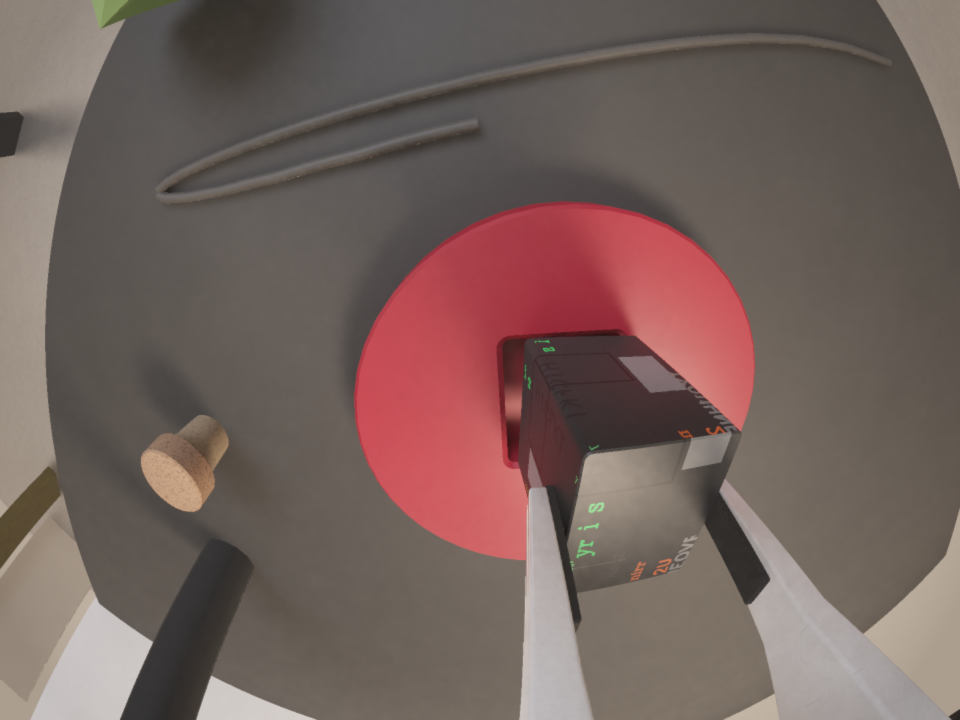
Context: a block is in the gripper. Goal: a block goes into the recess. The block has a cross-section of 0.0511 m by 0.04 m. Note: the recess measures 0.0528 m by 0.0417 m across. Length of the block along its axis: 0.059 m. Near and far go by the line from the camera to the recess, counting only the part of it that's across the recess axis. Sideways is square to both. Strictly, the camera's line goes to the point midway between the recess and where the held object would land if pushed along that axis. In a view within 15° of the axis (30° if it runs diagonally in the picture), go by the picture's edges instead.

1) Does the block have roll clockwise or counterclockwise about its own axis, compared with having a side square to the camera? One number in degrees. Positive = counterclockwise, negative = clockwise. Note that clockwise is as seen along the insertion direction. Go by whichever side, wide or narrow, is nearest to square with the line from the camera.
-32
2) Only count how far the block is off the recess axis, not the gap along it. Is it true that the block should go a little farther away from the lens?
Yes
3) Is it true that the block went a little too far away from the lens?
No
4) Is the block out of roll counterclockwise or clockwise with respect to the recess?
Clockwise
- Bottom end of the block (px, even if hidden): [576, 403]
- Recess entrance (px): [563, 405]
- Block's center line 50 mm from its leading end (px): [632, 503]
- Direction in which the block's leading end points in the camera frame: [-0.09, -0.41, 0.91]
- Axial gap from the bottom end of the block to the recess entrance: 3 mm
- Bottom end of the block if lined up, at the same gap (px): [564, 410]
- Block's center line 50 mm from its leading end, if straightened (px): [615, 506]
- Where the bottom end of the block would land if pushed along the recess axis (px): [574, 399]
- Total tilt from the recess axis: 5°
